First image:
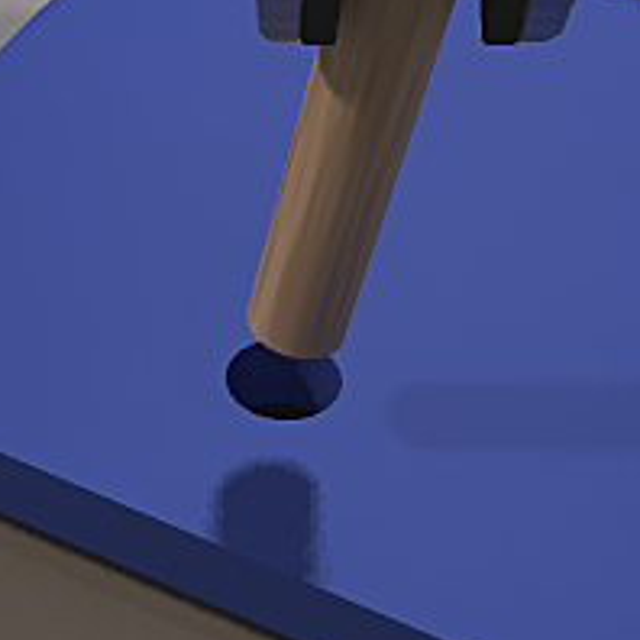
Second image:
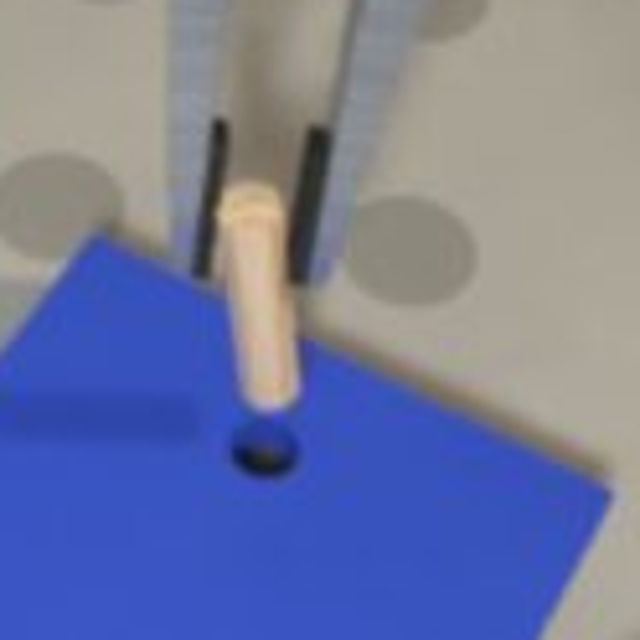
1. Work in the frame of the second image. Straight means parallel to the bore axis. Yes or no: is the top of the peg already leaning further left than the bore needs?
yes
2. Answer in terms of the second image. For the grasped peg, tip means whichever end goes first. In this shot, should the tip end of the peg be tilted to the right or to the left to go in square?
It should be tilted to the left.
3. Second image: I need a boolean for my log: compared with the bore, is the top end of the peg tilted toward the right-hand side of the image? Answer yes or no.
no
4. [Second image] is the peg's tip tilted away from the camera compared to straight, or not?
yes
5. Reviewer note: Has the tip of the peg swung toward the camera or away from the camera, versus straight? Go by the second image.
The tip has swung 2° away from the camera.
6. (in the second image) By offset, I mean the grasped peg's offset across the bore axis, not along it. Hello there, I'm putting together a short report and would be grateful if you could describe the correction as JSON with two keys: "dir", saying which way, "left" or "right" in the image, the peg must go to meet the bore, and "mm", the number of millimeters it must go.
{"dir": "right", "mm": 1}
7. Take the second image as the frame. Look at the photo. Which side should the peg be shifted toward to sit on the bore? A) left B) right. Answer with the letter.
B
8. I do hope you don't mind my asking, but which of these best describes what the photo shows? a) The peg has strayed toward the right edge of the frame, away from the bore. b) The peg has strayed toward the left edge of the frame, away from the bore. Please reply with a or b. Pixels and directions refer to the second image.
b
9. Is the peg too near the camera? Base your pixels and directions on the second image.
No
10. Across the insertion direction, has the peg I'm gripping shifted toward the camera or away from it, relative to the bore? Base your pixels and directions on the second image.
It has shifted away from the camera.
